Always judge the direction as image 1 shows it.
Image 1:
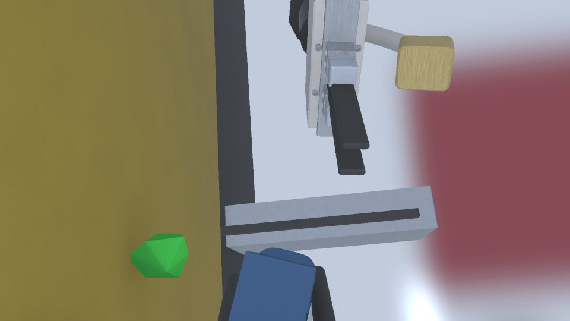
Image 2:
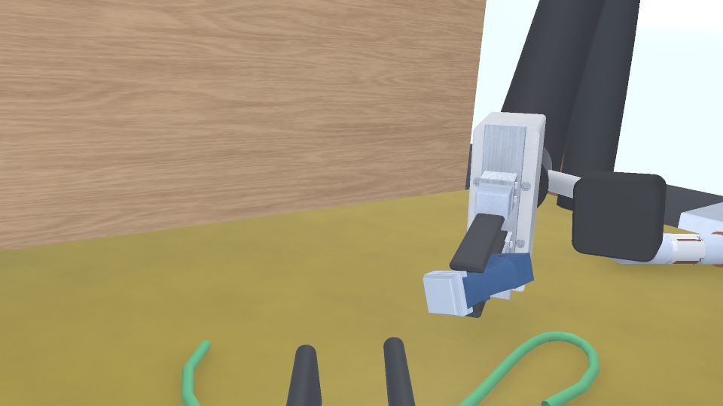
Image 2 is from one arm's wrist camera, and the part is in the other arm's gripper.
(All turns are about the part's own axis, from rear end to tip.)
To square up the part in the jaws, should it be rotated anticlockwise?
yes
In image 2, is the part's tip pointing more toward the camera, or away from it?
toward
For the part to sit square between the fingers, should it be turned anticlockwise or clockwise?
anticlockwise
